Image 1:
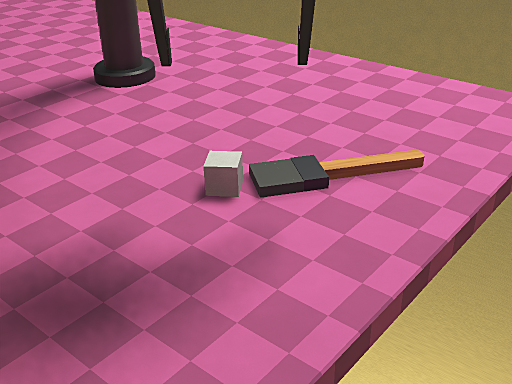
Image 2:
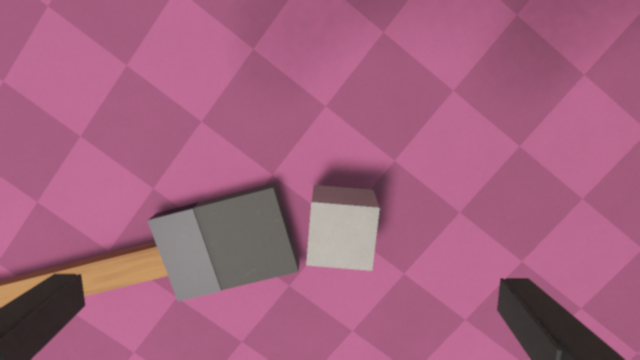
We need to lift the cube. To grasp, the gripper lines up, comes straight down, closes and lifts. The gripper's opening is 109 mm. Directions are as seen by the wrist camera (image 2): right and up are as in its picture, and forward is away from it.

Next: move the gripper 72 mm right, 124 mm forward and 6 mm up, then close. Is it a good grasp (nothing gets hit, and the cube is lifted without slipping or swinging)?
No

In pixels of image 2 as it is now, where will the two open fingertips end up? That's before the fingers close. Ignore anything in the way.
(338, 222) and (544, 224)

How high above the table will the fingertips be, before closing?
15 mm

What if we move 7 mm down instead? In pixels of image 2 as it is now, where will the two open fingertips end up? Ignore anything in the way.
(83, 318) and (498, 322)

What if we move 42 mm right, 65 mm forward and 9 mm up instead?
(270, 230) and (541, 232)

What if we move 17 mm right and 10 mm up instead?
(146, 253) and (561, 257)
